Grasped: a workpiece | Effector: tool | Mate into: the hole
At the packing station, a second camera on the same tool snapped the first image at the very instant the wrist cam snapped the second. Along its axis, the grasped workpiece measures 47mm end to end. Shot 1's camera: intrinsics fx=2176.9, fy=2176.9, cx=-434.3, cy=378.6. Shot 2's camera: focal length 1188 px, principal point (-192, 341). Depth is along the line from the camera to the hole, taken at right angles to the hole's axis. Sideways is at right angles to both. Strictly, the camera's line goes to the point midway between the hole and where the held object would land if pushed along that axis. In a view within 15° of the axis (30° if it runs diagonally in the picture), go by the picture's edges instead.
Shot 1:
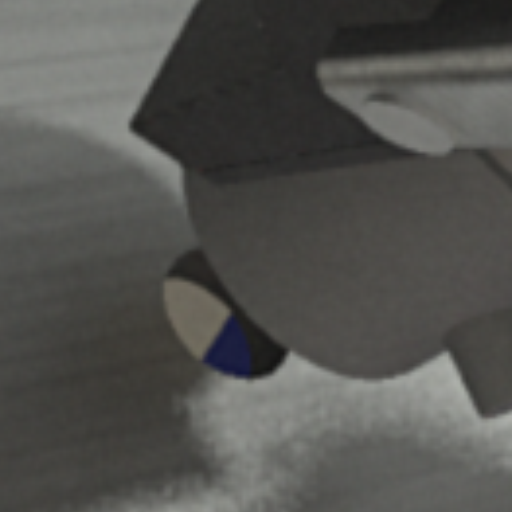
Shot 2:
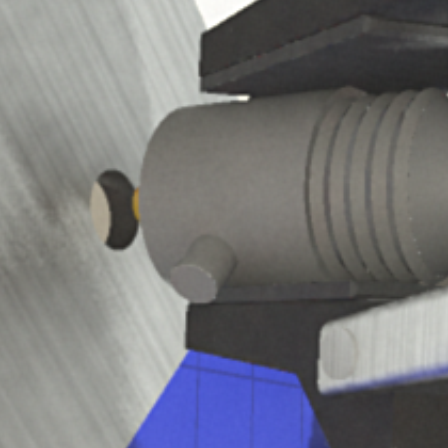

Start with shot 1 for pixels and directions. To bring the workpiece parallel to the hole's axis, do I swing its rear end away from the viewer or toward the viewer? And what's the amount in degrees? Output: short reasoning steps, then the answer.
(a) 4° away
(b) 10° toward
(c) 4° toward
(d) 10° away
If it were straight, the workpiece would be seen about 48° from end-on
It's seen about 52° from end-on
Its rear end leans 52 - 48 = 4° away from the viewer, so its tip points toward the viewer
So: c
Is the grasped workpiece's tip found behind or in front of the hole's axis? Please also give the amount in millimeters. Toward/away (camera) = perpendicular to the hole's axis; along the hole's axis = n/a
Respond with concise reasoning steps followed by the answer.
Shot 1: tip at (252, 270), hole at (228, 313)
Shot 2: tip at (144, 203), hole at (116, 210)
Let g be the gap along the axis, d the offset away from shot 1's camera, and s the offset downward in shot 1
s ≈ -1.3 mm
In shot 1 it looks 3.0 mm out along the axis: 0.73 g + 0.68 d = 3.0
In shot 2 it looks -0.3 mm across the axis (down is positive): 0.65 d + 0.76 s = -0.3
Solving: g = 3.1 mm, d = 1.1 mm
So: 1.1 mm behind
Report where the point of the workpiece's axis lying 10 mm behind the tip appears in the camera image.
(358, 199)
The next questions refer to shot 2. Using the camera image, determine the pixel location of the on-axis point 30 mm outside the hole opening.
(354, 173)
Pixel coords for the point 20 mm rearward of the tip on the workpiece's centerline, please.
(302, 194)
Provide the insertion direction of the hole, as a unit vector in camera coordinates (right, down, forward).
[-0.64, 0.04, 0.77]
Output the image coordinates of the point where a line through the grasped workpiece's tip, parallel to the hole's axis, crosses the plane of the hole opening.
(123, 206)
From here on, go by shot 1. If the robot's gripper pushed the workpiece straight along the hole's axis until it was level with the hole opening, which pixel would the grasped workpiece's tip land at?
(225, 290)
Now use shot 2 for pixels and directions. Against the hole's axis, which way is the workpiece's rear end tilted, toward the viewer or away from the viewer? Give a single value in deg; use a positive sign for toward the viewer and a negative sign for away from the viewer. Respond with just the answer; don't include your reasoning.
-1
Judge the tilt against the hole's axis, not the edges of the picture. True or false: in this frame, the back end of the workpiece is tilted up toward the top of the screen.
False
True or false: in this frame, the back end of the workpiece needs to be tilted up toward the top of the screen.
True
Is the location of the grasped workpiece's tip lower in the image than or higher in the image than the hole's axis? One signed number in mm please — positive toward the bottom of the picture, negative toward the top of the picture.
-0.3
